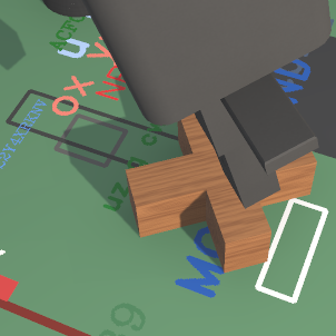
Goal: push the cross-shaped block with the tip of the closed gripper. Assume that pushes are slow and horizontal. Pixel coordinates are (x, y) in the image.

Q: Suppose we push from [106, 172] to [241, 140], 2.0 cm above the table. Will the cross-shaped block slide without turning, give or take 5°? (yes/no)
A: no
